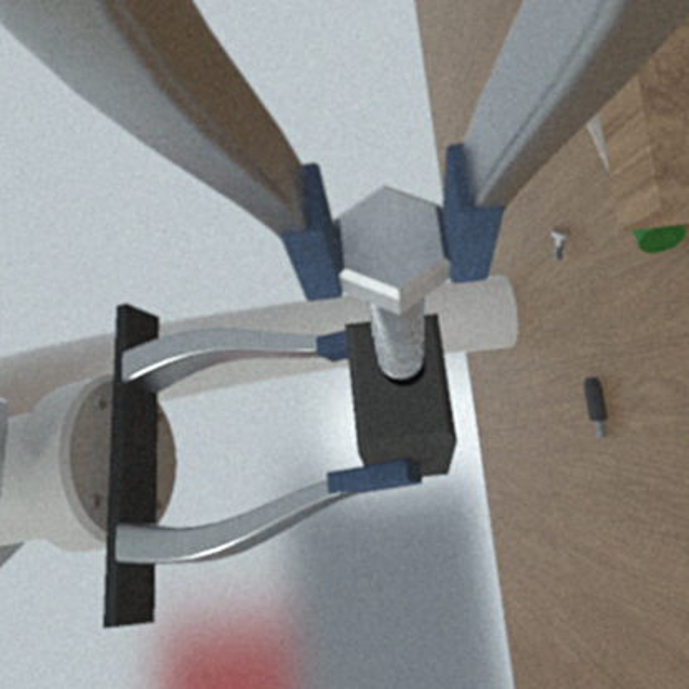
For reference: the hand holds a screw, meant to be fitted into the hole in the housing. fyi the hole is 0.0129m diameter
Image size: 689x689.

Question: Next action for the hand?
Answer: Shift the screw 0.7 mm to the right and 2.9 mm further from the camera. Then push it straight in.
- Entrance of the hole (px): [403, 365]
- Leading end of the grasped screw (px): [400, 356]
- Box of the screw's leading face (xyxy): [378, 335, 422, 378]
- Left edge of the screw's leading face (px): [378, 358]
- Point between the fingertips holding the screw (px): [392, 260]
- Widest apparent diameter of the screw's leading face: 44 px
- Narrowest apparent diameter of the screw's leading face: 42 px
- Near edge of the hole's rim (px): [405, 387]
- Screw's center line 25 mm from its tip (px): [398, 328]
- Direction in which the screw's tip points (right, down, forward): [0.09, 0.40, 0.91]
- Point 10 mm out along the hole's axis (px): [403, 355]
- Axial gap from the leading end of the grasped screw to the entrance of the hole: 18.1 mm
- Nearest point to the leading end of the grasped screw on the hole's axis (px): [402, 346]
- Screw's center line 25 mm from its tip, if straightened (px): [398, 326]
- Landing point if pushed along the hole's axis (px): [401, 374]
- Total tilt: 1°
